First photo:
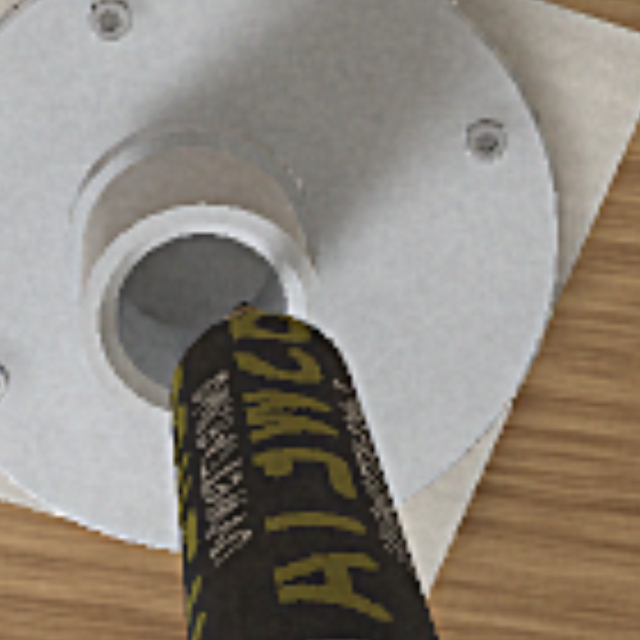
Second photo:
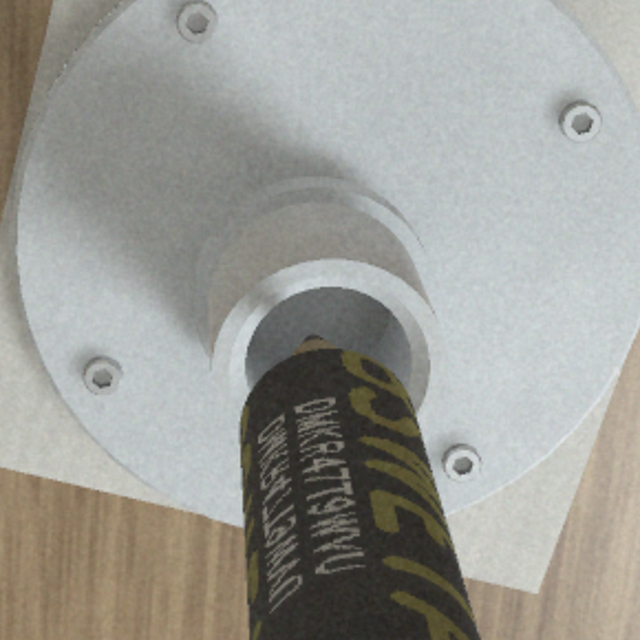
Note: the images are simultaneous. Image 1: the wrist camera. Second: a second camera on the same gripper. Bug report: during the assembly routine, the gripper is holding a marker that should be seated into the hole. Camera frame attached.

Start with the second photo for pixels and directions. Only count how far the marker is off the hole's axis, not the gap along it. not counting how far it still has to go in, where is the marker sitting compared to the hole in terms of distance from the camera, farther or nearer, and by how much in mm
nearer, 5.0 mm
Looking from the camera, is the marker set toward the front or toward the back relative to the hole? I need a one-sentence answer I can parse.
It is set toward the front.
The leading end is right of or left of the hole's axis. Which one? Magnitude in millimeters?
1.2 mm left
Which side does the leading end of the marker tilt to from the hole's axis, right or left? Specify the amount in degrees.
1 degree right
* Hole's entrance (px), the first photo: (202, 321)
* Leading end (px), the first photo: (243, 310)
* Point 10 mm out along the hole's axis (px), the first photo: (208, 354)
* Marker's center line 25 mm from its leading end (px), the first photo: (260, 395)
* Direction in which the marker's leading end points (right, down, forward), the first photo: [0.01, -0.31, 0.95]
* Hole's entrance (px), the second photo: (329, 371)
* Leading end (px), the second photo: (312, 341)
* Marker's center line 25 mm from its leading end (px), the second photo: (327, 427)
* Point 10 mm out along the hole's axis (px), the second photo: (336, 403)
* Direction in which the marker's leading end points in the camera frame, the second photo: [0.01, -0.33, 0.94]
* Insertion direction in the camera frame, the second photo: [0.00, -0.32, 0.95]
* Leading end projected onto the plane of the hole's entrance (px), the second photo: (312, 336)
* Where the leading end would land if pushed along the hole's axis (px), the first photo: (242, 305)
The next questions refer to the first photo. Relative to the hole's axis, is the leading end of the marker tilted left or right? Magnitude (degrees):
1 degree right
